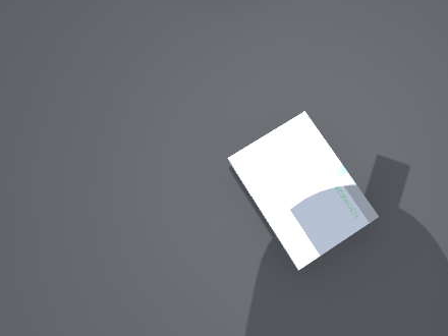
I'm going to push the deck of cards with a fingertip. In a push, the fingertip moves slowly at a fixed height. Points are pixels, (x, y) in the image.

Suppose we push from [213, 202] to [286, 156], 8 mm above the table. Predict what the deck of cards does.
It slides, and turns clockwise by about 40° (seen from above).
